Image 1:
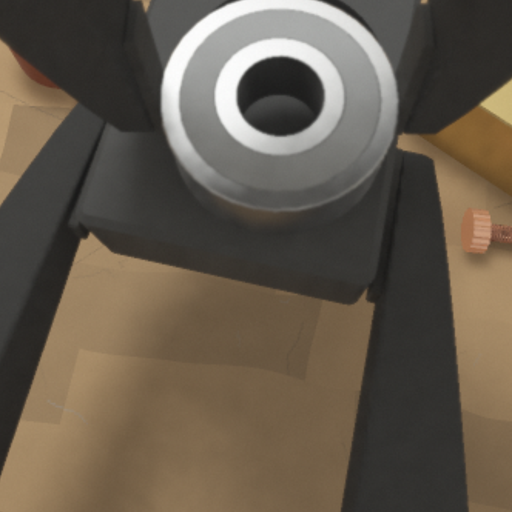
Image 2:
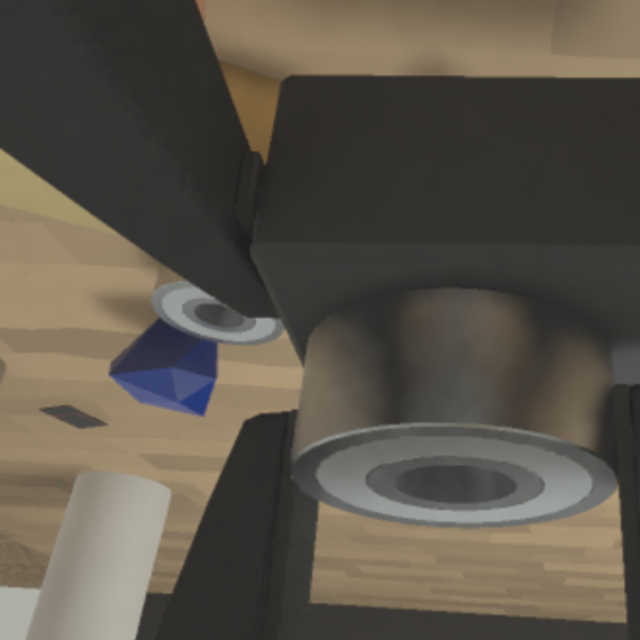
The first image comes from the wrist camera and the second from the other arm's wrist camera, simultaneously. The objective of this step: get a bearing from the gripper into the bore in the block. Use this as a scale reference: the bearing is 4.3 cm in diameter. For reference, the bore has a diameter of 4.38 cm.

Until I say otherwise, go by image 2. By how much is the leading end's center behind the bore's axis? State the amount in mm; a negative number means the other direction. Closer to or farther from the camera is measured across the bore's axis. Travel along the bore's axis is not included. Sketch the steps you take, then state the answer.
Image 2: leading end at (460, 365), bore at (477, 396)
Image 1: leading end at (279, 131), bore at (284, 70)
Let g be the gap along the axis, d the offset away from image 2's camera, and s the offset to the right in image 2
s ≈ -2.6 mm
In image 2 it looks -4.4 mm out along the axis: 0.92 g + 0.39 d = -4.4
In image 1 it looks -12.4 mm out along the axis: 0.46 g + 0.86 d + 0.21 s = -12.4
Solving: g = 1.4 mm, d = -14.5 mm
So: -14.5
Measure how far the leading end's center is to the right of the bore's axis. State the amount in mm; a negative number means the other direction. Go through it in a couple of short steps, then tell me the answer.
Leading end at (460, 365), bore at (477, 396)
Gap along the axis ≈ 1.5 mm
Pushed straight in, it lands at (461, 355)
Its miss has a component of 17.6 px to the left
Scale that way ≈ 6.67 px/mm
Offset = 17.6 / 6.67 = 2.6 mm
So: -2.6
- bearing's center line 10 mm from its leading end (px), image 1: (279, 111)
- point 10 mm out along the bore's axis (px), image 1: (285, 47)
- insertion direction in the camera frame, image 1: [-0.03, 0.40, 0.92]
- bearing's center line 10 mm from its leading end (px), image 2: (457, 431)
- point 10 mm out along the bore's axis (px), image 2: (476, 457)
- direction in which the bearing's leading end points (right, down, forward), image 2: [0.02, -0.87, 0.49]
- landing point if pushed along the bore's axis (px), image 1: (279, 134)
